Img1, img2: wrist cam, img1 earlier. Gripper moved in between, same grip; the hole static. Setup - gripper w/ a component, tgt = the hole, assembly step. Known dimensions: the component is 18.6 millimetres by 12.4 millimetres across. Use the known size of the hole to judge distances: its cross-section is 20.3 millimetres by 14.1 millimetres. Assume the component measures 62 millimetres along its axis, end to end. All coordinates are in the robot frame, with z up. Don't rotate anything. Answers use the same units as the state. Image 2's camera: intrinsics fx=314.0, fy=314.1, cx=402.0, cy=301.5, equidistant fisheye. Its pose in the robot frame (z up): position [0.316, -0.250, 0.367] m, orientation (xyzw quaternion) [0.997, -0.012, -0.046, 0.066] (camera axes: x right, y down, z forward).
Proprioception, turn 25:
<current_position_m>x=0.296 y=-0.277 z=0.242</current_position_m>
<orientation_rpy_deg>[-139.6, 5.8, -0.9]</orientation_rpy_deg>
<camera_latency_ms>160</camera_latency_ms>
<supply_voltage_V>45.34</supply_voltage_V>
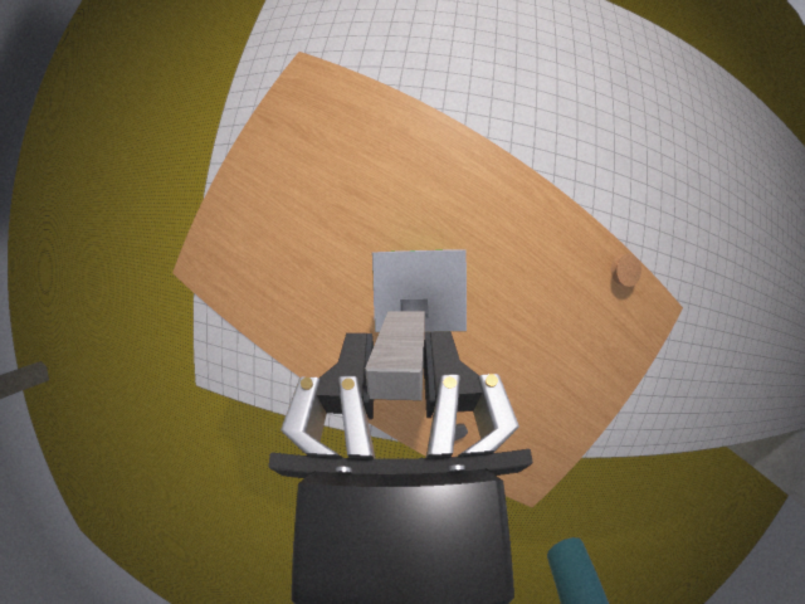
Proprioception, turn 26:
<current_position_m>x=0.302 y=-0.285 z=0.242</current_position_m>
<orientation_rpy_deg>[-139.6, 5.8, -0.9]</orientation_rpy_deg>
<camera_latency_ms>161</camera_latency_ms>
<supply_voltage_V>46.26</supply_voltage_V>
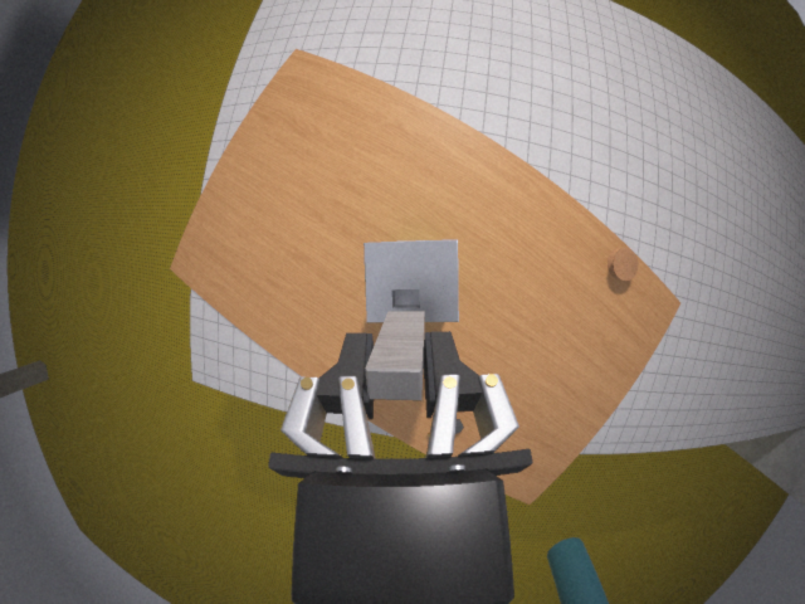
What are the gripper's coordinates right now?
x=0.302 y=-0.285 z=0.242

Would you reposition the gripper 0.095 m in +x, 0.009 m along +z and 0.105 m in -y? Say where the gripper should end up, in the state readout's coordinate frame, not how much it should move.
x=0.397 y=-0.390 z=0.251
